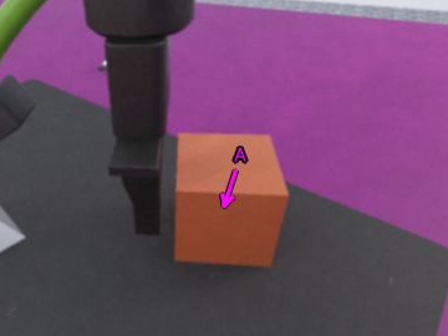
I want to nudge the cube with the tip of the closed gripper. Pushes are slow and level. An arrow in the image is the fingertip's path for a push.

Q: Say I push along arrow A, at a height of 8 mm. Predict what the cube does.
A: It slides along with almost no turn.

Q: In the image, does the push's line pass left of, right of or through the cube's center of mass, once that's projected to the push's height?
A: Through it

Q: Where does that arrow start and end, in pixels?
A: From (235, 171) to (224, 205)
